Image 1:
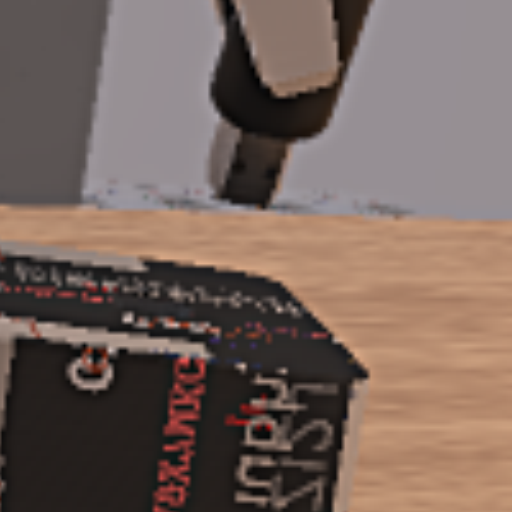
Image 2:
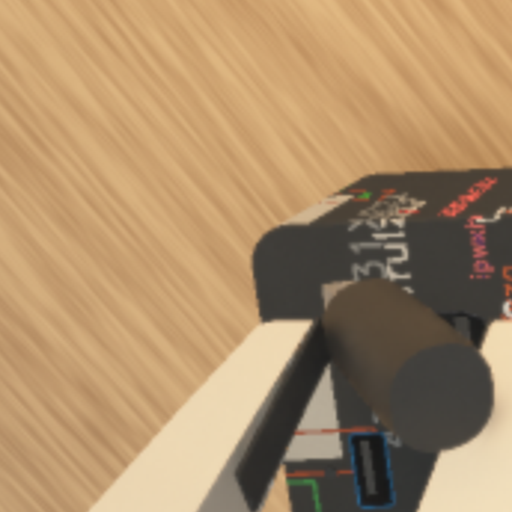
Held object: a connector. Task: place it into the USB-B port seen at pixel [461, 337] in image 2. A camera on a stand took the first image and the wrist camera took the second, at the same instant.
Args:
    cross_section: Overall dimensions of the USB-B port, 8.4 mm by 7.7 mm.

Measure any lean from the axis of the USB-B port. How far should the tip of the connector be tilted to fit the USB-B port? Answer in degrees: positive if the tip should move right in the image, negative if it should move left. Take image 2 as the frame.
+33°

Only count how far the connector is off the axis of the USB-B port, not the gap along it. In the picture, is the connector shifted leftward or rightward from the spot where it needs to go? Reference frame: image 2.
It's shifted leftward.

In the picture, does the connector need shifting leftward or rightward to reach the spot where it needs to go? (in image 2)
It needs shifting rightward.

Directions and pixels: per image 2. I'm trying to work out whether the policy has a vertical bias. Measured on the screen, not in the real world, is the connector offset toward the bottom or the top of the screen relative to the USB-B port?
Top

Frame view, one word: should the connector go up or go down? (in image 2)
down

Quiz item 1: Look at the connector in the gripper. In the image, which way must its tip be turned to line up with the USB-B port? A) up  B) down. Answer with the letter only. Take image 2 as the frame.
A
